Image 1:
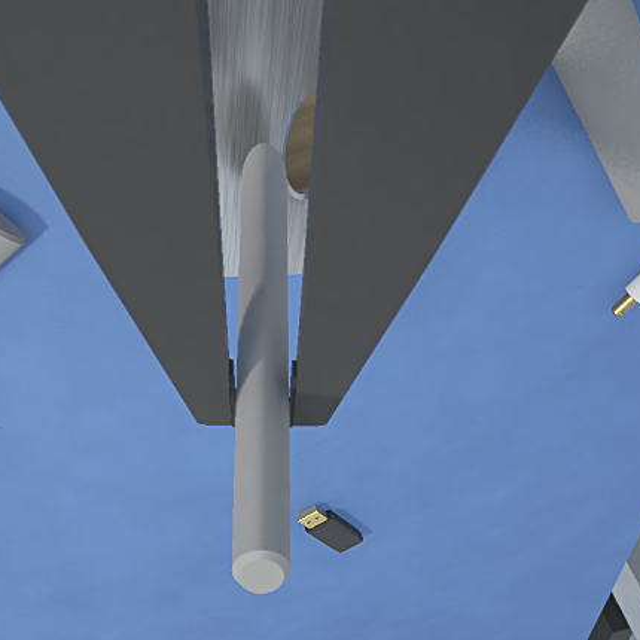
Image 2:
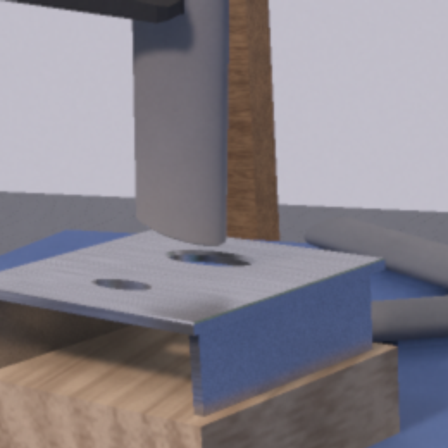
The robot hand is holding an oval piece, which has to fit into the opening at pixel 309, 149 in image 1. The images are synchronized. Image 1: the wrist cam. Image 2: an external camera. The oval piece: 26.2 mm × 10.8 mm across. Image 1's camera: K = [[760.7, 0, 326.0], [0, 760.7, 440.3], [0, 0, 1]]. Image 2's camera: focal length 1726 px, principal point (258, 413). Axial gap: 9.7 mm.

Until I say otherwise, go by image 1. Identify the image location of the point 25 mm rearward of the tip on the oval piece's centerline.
(263, 267)
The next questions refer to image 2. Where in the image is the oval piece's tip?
(180, 231)
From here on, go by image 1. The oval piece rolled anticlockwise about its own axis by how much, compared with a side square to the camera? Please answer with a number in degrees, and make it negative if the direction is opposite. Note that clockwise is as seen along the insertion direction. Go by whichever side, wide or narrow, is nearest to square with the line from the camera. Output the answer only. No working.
0
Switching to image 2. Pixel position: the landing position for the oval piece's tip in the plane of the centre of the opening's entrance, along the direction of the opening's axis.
(183, 269)
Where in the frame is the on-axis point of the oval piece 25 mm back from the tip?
(180, 137)
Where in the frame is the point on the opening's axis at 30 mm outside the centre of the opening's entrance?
(202, 139)
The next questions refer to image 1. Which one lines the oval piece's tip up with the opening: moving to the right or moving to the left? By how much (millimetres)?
13.0 mm right
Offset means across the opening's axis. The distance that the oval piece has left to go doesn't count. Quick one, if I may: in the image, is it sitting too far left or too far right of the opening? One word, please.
left
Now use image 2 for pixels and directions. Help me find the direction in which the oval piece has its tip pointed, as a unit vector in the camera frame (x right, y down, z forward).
[-0.02, 0.83, 0.56]
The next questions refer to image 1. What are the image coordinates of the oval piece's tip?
(264, 182)
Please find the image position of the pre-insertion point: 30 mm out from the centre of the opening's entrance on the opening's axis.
(339, 222)
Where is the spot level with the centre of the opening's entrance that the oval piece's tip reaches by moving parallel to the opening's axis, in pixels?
(256, 159)
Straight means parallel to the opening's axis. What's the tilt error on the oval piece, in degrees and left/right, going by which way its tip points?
15° right
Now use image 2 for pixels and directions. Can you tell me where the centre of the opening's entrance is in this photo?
(209, 257)
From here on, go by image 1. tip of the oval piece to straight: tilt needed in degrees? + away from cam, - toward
+9°
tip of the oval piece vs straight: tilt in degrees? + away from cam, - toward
-9°
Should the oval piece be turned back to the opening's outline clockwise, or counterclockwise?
clockwise
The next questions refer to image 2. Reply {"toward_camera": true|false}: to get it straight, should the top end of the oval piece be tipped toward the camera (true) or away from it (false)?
{"toward_camera": false}
